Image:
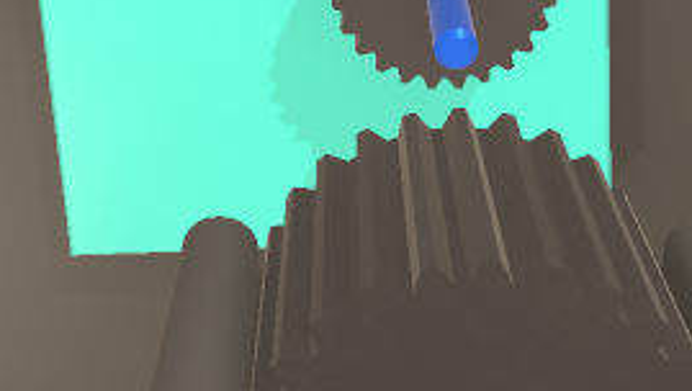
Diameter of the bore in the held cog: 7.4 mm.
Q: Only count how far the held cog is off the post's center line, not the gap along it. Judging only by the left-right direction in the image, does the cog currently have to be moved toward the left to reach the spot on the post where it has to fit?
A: No
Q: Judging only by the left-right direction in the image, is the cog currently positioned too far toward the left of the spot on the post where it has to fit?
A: Yes
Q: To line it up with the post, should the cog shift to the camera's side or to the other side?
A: the camera's side
